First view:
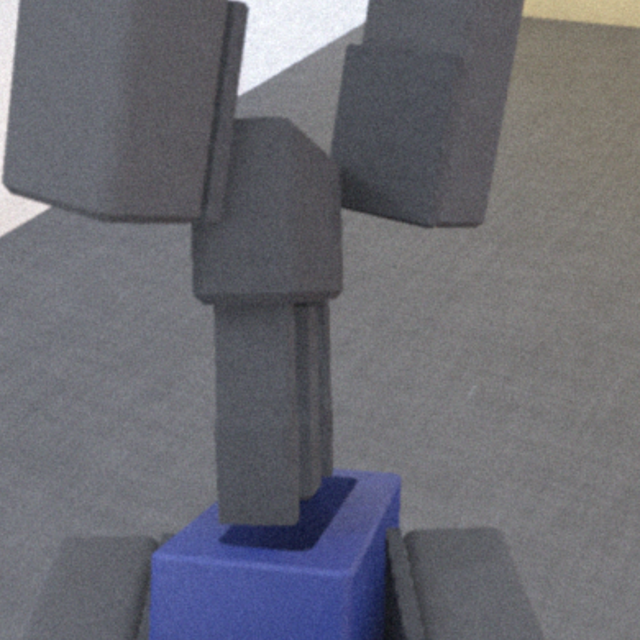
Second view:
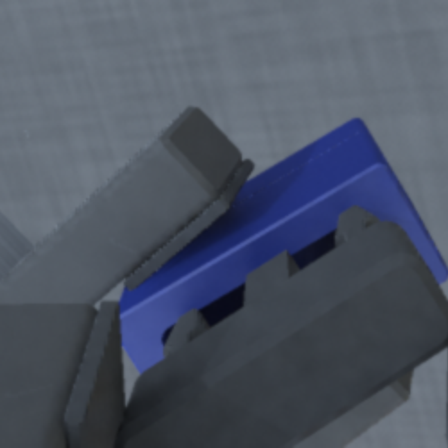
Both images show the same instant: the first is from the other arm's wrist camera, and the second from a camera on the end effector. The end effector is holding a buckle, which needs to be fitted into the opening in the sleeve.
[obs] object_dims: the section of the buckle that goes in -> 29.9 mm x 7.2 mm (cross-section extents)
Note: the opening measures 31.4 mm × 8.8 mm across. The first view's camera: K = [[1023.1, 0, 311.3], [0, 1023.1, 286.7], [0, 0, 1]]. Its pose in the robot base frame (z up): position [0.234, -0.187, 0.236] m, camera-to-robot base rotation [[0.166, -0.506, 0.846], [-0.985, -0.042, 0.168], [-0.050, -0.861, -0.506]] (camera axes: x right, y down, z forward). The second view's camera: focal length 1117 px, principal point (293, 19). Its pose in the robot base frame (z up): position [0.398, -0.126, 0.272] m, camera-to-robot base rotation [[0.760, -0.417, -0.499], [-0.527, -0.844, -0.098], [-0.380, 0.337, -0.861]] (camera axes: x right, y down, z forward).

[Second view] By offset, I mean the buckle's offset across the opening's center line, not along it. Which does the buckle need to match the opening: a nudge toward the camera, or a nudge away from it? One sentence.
It needs a nudge away from the camera.

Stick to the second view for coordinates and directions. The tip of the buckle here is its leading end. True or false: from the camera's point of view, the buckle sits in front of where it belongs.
True

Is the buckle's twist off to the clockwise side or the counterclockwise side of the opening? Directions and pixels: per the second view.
counterclockwise

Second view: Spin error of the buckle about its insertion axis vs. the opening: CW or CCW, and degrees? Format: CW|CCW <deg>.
CCW 2

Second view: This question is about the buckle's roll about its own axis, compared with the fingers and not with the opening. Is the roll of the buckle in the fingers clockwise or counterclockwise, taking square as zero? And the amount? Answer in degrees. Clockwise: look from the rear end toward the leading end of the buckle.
32° counterclockwise

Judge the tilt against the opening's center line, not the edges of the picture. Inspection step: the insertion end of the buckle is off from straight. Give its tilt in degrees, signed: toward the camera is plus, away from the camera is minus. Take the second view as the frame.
-4°
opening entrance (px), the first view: (297, 506)
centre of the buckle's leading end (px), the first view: (282, 495)
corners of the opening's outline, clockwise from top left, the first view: (213, 544), (287, 472), (360, 477), (310, 553)
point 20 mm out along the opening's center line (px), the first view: (304, 313)
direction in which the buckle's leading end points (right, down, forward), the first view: [0.02, 1.00, 0.00]
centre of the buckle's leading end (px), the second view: (282, 285)
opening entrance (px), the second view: (281, 300)
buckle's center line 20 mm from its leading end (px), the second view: (284, 334)
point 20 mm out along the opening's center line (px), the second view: (285, 364)
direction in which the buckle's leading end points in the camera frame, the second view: [-0.02, -0.02, 1.00]
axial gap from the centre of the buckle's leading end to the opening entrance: 1 mm
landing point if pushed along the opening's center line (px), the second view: (282, 283)
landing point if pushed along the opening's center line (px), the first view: (282, 502)

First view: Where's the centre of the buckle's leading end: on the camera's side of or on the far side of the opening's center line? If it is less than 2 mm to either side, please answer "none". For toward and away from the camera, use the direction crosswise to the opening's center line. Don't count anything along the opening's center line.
none
